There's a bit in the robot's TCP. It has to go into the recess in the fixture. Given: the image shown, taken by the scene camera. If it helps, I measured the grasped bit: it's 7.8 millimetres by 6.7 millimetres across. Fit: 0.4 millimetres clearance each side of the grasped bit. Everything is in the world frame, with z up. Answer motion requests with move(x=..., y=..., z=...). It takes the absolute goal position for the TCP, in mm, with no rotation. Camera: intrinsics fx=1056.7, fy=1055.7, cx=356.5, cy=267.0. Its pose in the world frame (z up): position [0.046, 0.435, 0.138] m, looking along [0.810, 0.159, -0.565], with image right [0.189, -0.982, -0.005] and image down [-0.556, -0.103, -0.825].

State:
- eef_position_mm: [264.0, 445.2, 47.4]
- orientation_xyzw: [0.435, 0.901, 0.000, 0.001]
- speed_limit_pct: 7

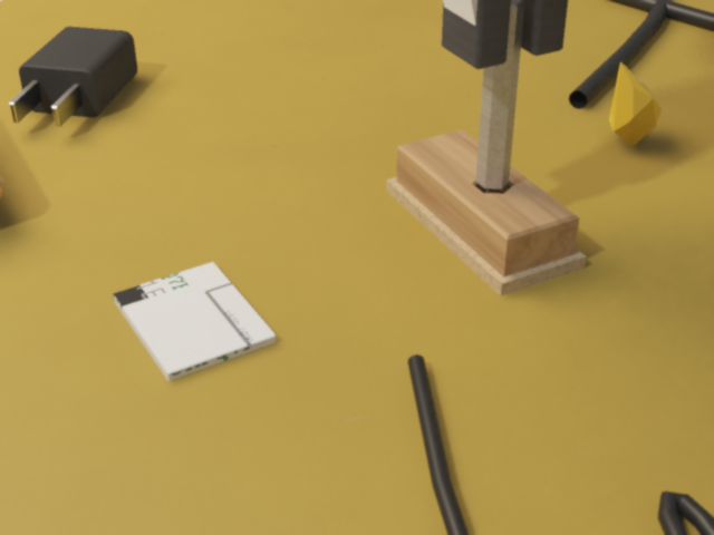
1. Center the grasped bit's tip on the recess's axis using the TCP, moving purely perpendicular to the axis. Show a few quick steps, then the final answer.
Now at [264.0, 445.2, 47.4]
Move by [-0.2, -0.2, 0.0]
x: 264.0 - 0.2 = 263.8
y: 445.2 - 0.2 = 445.0
z: 47.4 + 0.0 = 47.4
Answer: move(x=263.8, y=445.0, z=47.4)
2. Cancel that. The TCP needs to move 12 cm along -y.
move(x=264.0, y=325.2, z=47.4)
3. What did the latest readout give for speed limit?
7%
